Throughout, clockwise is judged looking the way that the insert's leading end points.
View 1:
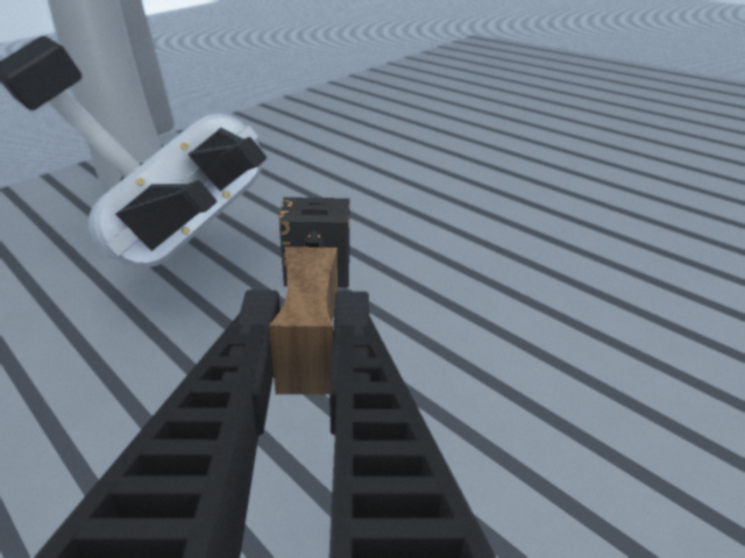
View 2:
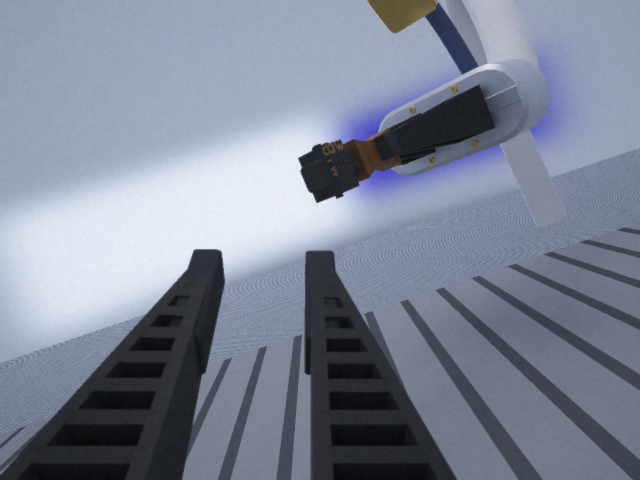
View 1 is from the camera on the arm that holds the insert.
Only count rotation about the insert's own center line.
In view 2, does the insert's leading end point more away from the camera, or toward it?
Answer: Toward
